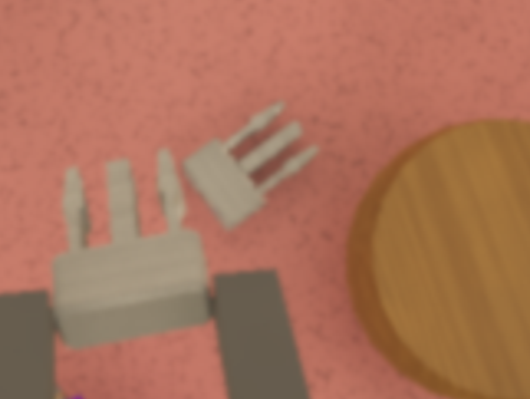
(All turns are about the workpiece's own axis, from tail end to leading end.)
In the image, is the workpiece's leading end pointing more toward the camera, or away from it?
away
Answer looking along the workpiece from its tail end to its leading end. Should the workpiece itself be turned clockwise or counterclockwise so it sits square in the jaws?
clockwise
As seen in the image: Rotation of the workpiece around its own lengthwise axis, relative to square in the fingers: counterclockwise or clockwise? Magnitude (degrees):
counterclockwise, 8°
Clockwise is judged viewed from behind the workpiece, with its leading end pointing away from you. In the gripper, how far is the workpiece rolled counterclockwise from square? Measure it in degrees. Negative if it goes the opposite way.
8
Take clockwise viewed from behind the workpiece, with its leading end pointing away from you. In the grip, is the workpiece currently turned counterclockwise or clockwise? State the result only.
counterclockwise
